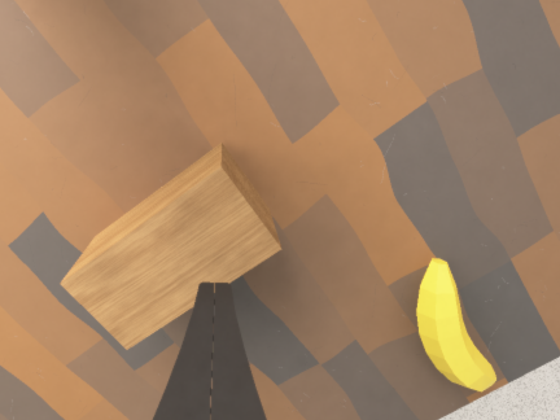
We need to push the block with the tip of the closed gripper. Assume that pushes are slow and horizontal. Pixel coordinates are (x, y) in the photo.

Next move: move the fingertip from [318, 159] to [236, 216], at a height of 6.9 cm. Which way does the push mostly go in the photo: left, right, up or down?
left

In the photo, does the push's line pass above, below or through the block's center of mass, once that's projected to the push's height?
Through it

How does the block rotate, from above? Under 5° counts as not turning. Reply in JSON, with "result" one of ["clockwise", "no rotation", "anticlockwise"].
{"result": "no rotation"}
